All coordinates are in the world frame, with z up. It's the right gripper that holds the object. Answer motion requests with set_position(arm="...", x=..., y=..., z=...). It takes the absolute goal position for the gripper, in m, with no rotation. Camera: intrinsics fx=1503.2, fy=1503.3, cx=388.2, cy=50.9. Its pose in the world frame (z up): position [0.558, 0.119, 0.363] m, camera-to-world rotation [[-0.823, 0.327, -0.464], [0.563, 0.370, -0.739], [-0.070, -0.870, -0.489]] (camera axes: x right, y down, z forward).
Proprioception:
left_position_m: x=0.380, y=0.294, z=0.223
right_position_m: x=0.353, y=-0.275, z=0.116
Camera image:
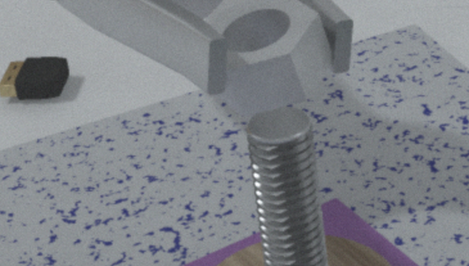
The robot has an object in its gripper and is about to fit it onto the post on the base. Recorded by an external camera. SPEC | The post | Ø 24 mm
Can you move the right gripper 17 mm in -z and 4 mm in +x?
set_position(arm="right", x=0.357, y=-0.275, z=0.099)
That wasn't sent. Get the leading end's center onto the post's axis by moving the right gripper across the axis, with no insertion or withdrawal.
set_position(arm="right", x=0.353, y=-0.275, z=0.116)
